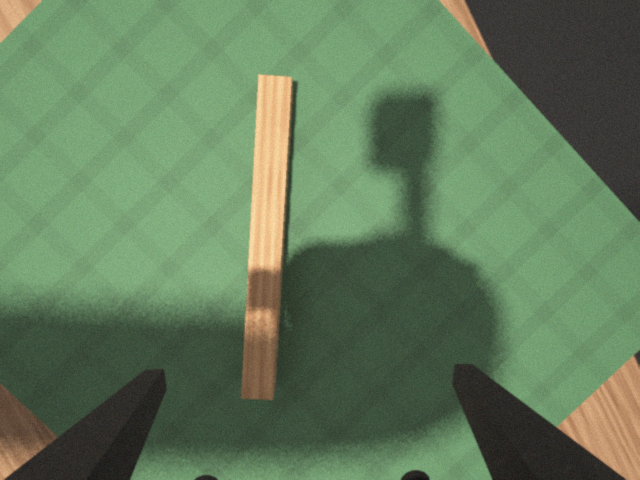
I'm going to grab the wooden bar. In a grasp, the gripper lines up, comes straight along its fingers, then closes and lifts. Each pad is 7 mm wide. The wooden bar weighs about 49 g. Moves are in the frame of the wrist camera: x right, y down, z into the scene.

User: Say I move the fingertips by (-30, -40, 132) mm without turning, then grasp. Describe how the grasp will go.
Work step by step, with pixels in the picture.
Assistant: Open fingertips: (198, 240) and (335, 239)
Their height above the table: 15 mm
Way in: clear.
The fingers overlap it by 8 mm from their tips.
Width at the pads: 19 mm
Once gripped, the pads press on it head-on.
Weight: about 49 g
Center of mass: (267, 240)
The pads can hold that.
Answer: It's held firmly, and lifts cleanly.

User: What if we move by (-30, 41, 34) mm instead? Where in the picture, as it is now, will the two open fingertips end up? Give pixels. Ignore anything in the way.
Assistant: (118, 457) and (344, 452)

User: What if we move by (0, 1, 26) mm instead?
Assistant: (193, 356) and (429, 352)
